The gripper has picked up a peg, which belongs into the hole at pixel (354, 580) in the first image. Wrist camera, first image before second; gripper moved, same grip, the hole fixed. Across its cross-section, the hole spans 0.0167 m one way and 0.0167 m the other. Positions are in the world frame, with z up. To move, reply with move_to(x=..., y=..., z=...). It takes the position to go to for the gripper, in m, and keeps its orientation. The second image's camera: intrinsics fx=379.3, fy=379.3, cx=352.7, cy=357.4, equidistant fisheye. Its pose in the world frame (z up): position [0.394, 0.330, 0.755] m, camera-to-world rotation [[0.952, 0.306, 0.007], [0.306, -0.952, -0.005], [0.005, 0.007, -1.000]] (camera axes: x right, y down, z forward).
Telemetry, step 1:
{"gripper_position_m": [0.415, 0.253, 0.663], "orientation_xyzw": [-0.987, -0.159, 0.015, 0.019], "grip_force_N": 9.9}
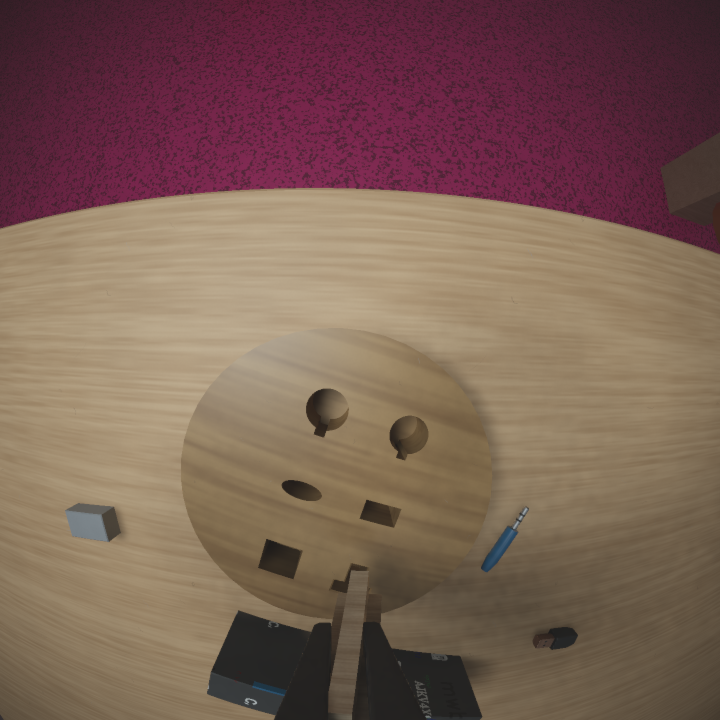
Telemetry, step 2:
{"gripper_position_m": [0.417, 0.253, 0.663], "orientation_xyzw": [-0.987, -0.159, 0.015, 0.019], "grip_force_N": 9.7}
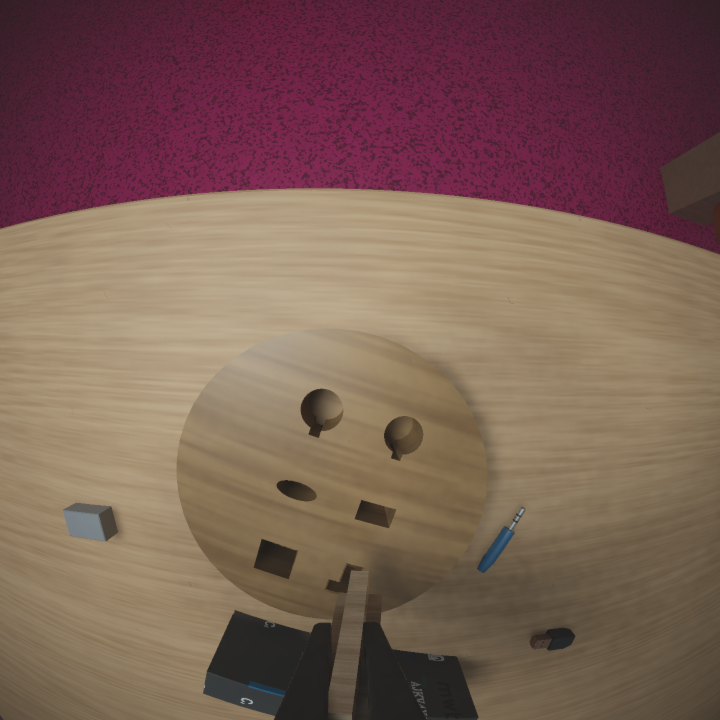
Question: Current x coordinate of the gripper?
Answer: 0.417 m
